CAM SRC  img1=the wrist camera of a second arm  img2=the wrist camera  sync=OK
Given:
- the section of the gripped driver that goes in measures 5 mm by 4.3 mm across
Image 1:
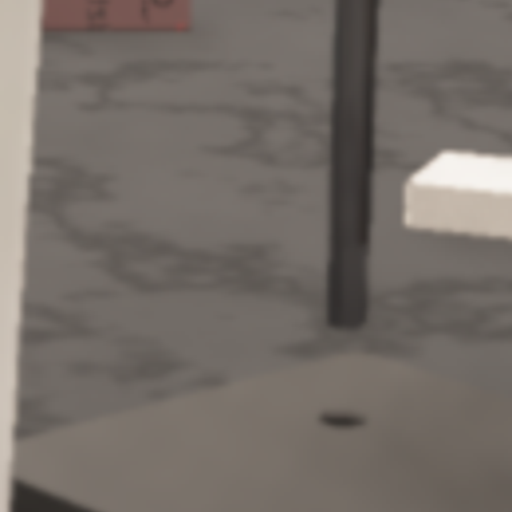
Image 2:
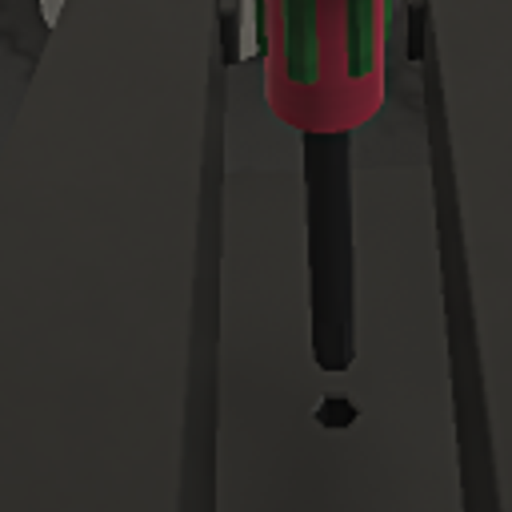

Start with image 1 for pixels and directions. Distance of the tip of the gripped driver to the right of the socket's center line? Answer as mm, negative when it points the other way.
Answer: 0
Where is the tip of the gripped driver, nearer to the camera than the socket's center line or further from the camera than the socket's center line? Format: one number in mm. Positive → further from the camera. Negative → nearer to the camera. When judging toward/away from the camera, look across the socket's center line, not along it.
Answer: 0
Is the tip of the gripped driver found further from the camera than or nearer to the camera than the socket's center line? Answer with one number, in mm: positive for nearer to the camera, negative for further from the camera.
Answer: 0
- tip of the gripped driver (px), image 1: [346, 324]
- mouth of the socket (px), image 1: [343, 419]
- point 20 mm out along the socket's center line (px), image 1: [348, 253]
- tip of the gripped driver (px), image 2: [334, 358]
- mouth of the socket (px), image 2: [336, 410]
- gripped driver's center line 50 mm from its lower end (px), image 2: [324, 59]
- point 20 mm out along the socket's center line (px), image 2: [332, 316]
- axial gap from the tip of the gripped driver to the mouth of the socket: 12 mm
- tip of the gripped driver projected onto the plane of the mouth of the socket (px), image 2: [336, 410]
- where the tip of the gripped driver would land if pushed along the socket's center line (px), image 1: [343, 419]
